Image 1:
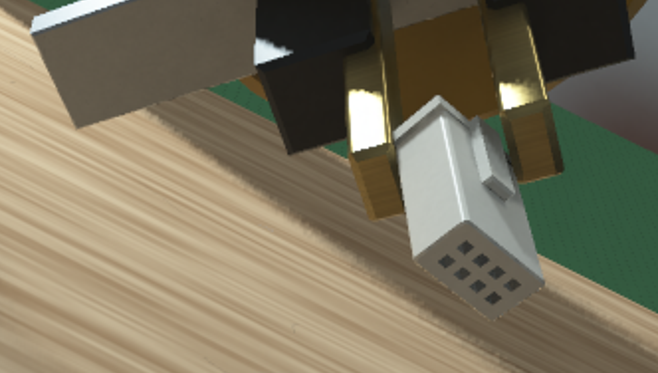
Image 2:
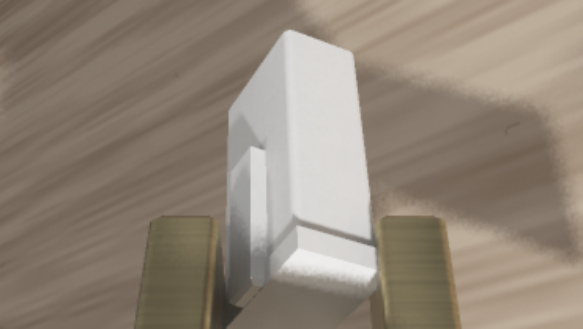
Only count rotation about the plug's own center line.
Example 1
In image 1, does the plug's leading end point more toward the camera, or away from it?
Toward
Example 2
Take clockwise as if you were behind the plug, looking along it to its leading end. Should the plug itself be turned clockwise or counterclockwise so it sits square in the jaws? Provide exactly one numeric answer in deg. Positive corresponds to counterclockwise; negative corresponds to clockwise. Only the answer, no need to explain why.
28.2
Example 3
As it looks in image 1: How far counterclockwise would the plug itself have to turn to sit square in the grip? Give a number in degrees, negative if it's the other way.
-28.2
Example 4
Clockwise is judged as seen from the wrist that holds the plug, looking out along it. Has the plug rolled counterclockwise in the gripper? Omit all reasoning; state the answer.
No
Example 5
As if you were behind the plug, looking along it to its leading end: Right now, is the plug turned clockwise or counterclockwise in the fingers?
Clockwise
